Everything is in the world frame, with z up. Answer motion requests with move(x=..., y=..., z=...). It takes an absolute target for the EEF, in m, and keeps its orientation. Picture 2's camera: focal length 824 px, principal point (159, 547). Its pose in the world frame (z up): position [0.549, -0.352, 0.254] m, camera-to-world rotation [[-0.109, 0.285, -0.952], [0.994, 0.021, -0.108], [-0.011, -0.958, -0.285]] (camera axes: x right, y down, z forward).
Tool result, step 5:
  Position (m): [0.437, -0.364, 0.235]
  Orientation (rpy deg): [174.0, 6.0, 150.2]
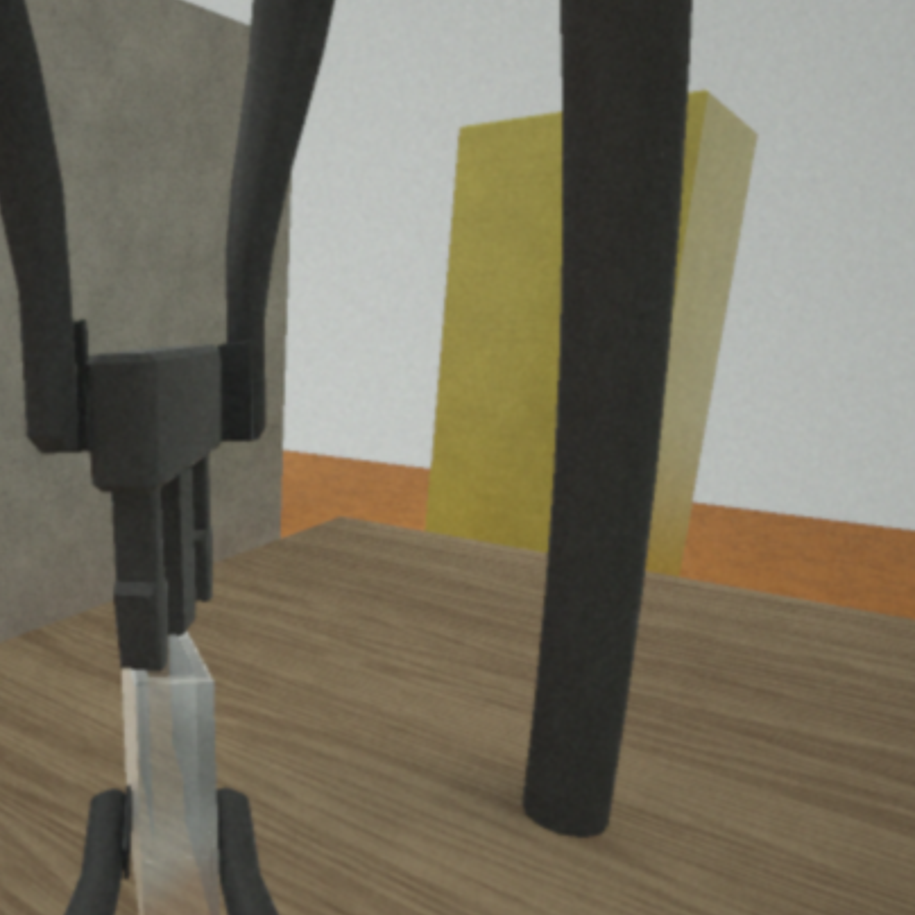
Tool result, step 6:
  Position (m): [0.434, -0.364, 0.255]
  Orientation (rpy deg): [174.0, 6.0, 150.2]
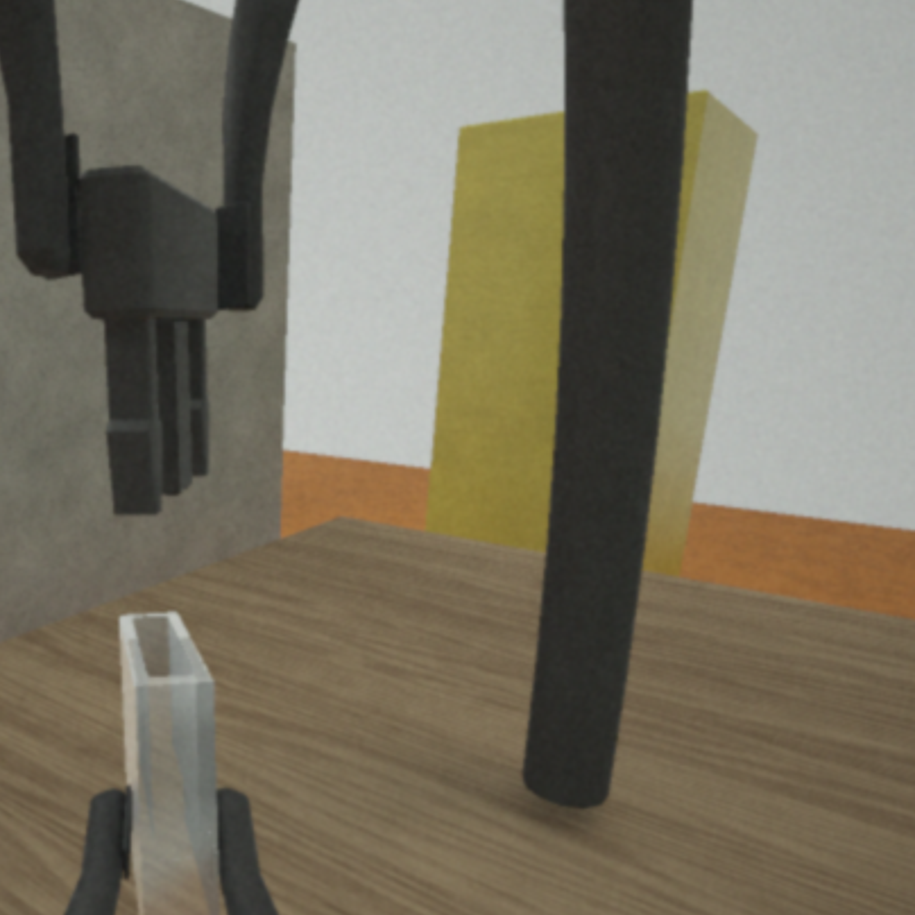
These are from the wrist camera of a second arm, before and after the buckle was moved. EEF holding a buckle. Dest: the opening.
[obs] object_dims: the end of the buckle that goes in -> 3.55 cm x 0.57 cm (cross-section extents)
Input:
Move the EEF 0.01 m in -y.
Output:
move(x=0.434, y=-0.374, z=0.255)
